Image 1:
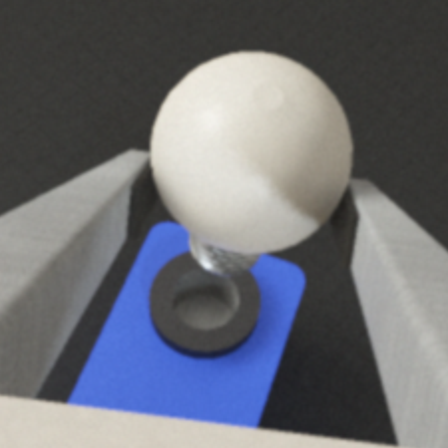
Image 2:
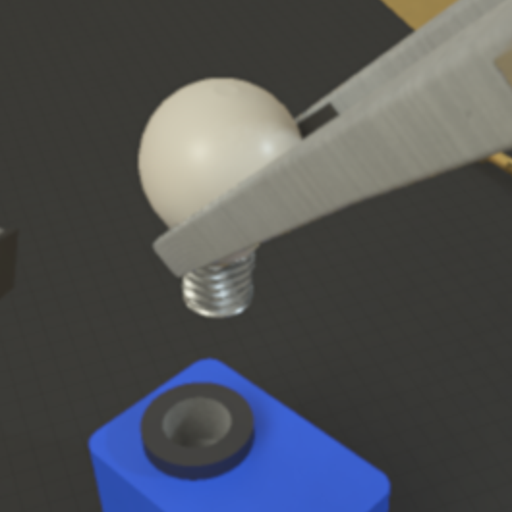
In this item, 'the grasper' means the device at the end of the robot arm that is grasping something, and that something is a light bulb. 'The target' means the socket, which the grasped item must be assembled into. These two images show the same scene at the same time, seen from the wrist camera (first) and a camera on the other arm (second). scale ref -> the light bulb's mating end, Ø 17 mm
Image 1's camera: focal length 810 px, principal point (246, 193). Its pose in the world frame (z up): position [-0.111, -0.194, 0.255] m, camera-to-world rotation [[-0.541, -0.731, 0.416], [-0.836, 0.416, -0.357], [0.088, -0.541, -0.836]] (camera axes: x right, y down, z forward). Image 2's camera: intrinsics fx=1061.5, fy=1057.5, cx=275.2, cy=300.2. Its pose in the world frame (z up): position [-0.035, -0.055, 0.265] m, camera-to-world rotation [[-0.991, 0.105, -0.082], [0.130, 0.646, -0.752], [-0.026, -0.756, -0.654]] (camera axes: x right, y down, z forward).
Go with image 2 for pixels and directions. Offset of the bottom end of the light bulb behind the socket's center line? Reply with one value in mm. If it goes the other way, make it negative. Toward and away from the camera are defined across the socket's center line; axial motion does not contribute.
-2
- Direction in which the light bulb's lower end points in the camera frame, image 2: [-0.06, 0.76, 0.64]
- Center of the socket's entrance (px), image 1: (205, 298)
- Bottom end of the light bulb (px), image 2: (217, 296)
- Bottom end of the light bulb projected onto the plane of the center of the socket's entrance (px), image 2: (227, 423)
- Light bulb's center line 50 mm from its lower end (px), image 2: (224, 115)
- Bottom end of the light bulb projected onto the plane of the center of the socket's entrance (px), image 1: (215, 325)
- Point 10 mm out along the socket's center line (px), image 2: (194, 396)
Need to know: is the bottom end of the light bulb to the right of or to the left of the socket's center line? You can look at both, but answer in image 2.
Right
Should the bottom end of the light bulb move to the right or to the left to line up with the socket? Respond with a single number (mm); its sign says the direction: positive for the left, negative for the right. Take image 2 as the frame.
8
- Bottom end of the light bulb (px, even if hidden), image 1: (226, 242)
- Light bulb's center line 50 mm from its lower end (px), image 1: (261, 117)
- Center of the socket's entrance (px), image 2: (197, 422)
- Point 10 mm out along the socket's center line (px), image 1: (207, 281)
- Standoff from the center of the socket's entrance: 45 mm
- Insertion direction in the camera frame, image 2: [0.03, 0.76, 0.65]
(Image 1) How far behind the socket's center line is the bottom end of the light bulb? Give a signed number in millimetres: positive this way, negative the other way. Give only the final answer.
-8
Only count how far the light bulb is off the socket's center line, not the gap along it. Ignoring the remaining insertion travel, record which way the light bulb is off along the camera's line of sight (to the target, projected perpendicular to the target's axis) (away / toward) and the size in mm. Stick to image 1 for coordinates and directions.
Toward, 8 mm
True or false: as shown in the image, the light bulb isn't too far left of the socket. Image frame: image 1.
True
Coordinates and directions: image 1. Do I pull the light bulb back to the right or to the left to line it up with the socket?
left
